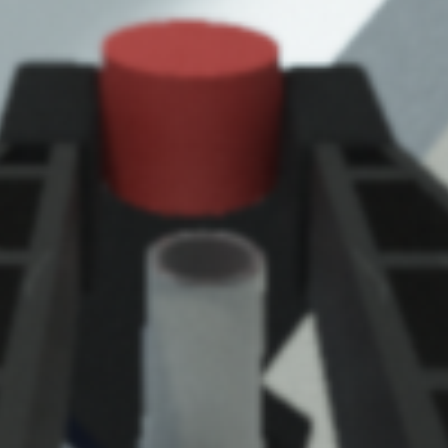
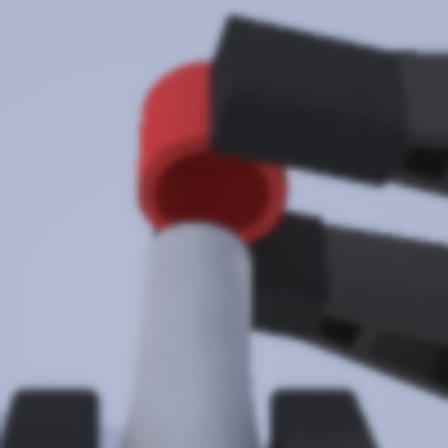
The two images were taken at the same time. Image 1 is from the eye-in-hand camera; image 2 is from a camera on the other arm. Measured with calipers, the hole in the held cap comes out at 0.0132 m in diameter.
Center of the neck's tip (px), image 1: x=205, y=257
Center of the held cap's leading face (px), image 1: x=190, y=177
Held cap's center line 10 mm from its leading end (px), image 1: x=191, y=80
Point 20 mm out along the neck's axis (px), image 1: x=209, y=68
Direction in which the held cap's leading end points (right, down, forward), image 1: [0.00, 0.96, 0.28]
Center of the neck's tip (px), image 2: x=195, y=261
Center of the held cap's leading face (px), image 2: x=211, y=195
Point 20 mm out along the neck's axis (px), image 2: x=198, y=142
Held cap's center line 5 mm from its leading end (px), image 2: x=212, y=166
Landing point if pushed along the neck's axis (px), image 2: x=210, y=252
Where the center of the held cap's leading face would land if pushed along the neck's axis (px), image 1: x=188, y=262
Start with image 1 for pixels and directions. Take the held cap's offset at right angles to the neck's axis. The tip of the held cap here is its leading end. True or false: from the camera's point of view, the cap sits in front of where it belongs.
True
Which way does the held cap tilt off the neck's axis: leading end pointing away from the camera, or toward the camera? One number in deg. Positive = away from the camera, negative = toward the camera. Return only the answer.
0
